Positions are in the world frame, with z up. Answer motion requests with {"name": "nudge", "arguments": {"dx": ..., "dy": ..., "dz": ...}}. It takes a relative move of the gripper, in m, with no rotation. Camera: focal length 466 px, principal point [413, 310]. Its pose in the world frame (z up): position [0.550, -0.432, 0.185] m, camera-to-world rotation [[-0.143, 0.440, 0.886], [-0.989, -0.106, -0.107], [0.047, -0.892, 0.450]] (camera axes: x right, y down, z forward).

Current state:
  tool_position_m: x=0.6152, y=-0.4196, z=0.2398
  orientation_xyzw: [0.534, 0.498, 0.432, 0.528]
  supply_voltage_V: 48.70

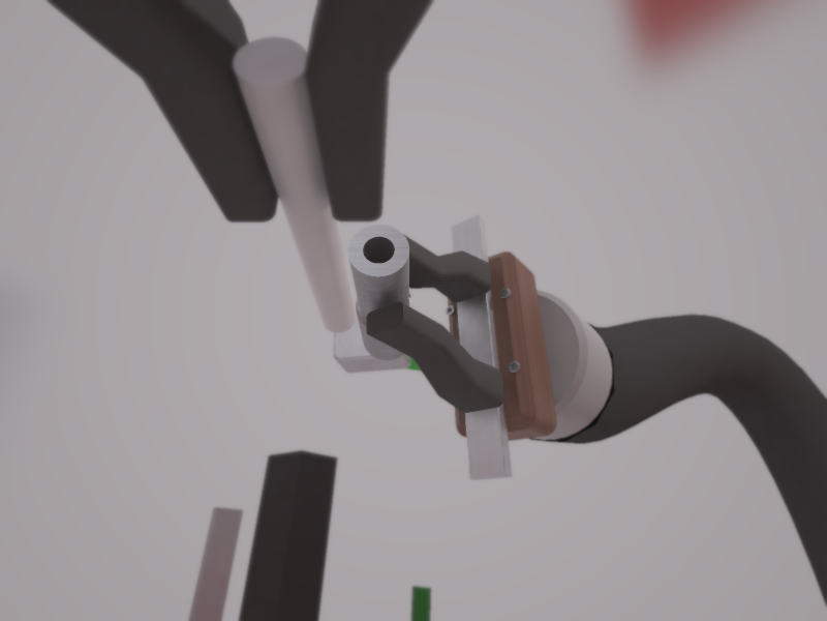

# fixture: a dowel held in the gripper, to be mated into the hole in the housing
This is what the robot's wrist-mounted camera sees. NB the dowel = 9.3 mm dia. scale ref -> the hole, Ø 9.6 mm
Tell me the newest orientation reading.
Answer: [0.534, 0.498, 0.432, 0.528]

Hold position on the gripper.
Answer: {"name": "nudge", "arguments": {"dx": 0.0000, "dy": 0.0000, "dz": 0.0000}}

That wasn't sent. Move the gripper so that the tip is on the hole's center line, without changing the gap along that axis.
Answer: {"name": "nudge", "arguments": {"dx": -0.0017, "dy": -0.0086, "dz": 0.0242}}
